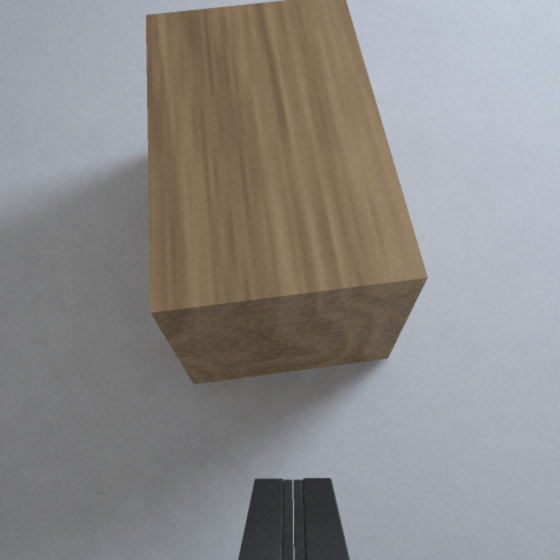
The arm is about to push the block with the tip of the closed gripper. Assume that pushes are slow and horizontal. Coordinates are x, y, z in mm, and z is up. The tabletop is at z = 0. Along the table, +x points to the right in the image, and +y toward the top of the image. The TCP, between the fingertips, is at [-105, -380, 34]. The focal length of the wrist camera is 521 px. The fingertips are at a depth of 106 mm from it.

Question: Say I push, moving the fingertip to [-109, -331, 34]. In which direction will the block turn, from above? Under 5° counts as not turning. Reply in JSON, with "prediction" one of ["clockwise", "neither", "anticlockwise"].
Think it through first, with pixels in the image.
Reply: The push goes from [293, 516] to [277, 299].
In the image, it goes mostly up.
The center of mass is at [268, 189]. Projected to the push's height, it's at [267, 173].
The push's line passes through the center of mass.
Pushing up, through the center of mass, slides it with almost no turn.
Answer: {"prediction": "neither"}

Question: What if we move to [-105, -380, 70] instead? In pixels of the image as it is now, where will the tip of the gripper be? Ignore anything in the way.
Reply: [293, 502]

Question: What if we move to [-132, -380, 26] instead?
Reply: [171, 518]
